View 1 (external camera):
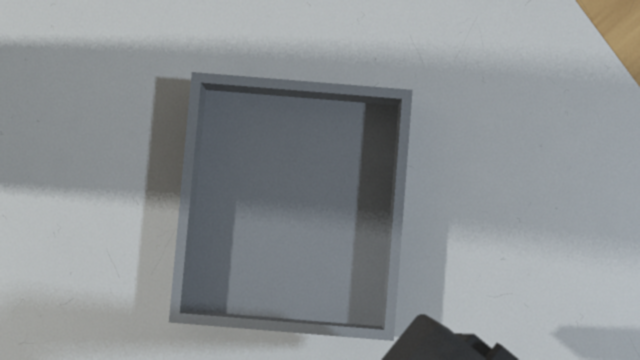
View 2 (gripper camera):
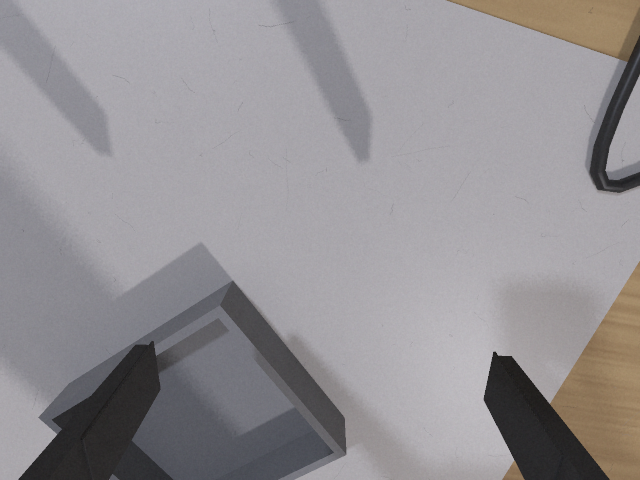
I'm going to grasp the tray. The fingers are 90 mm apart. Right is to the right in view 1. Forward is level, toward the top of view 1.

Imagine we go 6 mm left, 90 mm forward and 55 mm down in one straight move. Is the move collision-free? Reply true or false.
false
